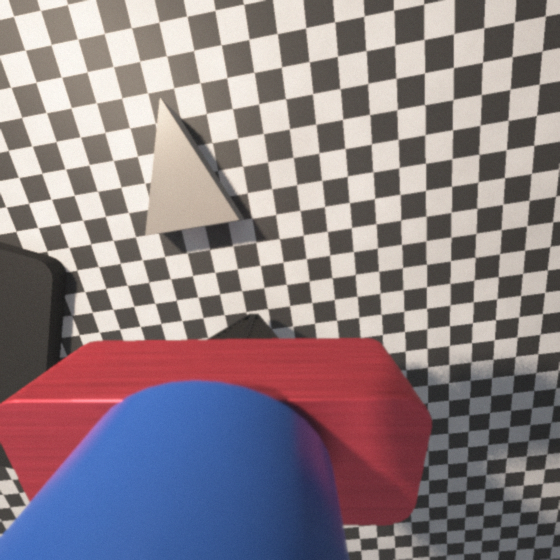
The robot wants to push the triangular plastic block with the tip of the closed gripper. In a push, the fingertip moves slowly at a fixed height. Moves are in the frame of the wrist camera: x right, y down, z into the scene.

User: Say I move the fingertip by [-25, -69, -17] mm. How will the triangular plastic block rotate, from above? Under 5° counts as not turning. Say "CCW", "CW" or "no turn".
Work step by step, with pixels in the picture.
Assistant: The push goes from [254, 317] to [200, 186].
In the picture, it goes mostly up.
The center of mass is at [188, 189].
The push's line passes right of the center of mass.
Pushing up, right of the center of mass, turns it counterclockwise.
Answer: CCW
